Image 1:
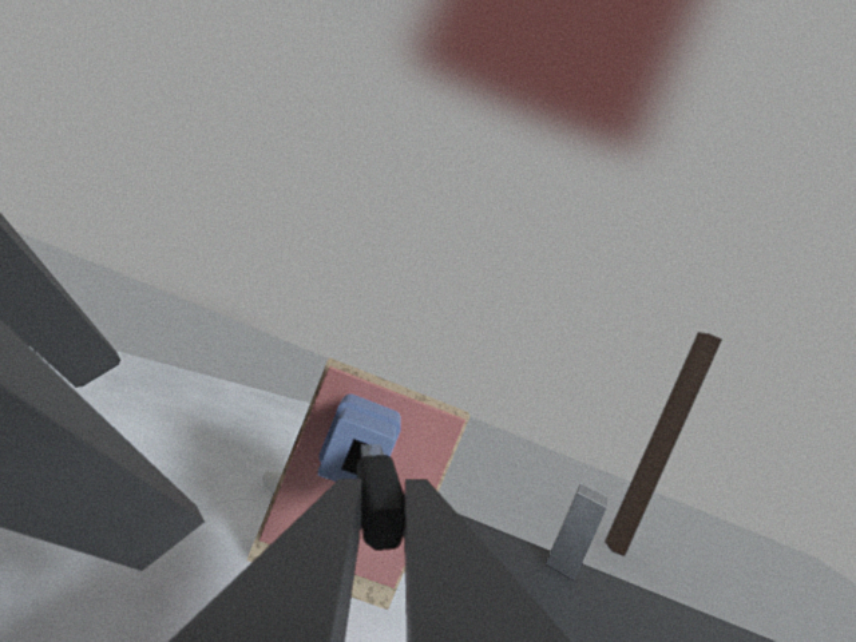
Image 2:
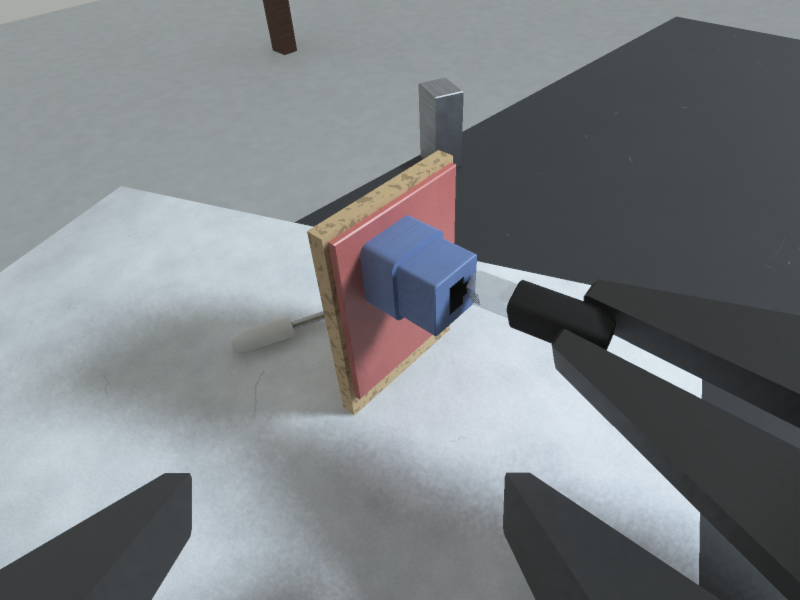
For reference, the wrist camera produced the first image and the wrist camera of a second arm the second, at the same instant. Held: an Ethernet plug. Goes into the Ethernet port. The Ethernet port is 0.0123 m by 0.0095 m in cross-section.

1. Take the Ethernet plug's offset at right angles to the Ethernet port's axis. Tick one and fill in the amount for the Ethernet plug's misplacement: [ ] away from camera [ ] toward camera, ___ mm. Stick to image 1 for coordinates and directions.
Toward camera, 1.1 mm

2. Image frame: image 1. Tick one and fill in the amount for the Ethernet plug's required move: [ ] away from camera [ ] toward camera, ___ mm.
Away from camera, 1.1 mm

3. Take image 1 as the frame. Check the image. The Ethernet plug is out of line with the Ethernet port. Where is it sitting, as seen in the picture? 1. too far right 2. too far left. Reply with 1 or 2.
1

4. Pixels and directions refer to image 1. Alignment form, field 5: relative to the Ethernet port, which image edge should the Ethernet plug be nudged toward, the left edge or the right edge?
Left edge

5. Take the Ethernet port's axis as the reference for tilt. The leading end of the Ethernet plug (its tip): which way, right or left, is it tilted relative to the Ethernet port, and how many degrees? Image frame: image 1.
Left, 9°

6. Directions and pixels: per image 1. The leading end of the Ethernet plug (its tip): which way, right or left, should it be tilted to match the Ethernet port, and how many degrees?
Right, 9°

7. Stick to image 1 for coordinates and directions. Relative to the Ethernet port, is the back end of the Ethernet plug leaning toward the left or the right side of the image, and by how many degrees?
Toward the right side, 9 degrees

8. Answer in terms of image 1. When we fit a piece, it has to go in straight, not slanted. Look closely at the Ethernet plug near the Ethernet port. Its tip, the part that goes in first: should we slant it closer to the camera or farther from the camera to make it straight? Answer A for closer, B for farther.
B

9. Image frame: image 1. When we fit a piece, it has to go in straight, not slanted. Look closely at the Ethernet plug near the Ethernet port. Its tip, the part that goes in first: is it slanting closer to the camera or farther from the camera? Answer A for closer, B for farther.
A

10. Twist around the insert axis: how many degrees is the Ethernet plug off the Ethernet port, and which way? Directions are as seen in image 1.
21°, counterclockwise
